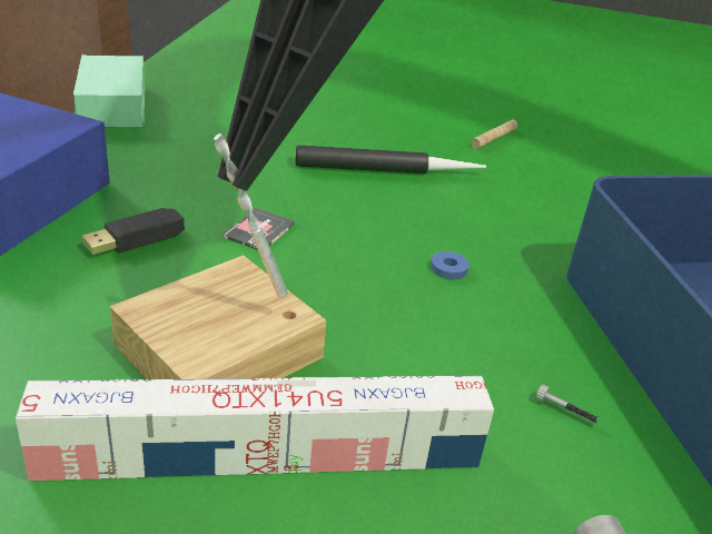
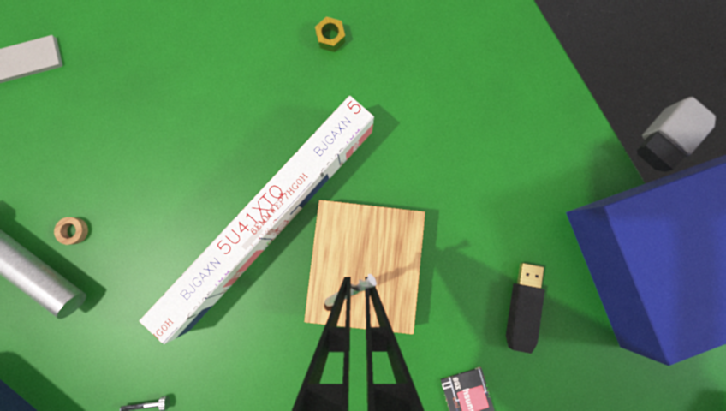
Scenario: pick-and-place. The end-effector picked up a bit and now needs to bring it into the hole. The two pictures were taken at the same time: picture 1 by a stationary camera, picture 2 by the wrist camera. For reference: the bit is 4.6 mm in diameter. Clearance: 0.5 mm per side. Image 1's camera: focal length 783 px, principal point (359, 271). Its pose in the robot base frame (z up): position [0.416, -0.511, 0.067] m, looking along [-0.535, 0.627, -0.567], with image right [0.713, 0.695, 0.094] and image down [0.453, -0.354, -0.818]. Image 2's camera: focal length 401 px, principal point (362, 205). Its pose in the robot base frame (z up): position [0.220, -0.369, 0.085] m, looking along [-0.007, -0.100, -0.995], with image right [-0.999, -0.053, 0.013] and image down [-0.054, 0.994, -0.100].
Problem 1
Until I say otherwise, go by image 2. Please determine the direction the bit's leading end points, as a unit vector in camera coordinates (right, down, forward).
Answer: [-0.29, 0.32, 0.90]

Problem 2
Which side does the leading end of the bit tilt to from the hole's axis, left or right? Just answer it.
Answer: Left

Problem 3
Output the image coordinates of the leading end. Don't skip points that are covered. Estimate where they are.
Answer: (328, 301)

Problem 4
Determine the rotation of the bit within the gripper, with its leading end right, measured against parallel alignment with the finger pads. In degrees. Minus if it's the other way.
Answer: -16

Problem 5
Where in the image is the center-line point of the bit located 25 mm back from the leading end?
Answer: (340, 295)

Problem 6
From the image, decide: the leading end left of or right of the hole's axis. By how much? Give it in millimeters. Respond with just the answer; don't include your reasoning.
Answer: Right, 0.7 mm

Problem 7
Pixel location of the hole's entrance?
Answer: (329, 305)

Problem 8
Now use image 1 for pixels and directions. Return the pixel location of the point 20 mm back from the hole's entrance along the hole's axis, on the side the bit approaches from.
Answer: (291, 274)

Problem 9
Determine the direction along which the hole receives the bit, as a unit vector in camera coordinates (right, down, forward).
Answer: [-0.09, 0.82, 0.57]

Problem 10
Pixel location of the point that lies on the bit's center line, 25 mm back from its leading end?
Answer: (261, 243)

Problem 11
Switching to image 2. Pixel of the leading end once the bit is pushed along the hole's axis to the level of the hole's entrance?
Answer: (330, 298)

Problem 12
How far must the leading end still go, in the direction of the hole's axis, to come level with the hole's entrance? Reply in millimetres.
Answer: 11.2 mm

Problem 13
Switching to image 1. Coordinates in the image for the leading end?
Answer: (283, 295)

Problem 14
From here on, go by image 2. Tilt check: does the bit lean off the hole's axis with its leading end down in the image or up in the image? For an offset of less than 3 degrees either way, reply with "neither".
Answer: Down

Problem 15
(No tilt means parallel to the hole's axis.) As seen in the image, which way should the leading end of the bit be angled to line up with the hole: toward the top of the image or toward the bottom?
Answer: top

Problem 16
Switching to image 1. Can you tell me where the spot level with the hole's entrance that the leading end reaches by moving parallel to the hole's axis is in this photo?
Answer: (281, 317)

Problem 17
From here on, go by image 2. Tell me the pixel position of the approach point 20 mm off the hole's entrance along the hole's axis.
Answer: (326, 312)

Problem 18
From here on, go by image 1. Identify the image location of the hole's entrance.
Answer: (289, 314)

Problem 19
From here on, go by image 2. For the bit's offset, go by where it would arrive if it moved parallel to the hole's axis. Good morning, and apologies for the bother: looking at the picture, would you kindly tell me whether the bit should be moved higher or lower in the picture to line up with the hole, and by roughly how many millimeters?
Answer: Lower, by 3.6 mm

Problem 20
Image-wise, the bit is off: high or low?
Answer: High

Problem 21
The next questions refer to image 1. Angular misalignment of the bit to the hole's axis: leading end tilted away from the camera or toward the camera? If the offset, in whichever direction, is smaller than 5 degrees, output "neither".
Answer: neither
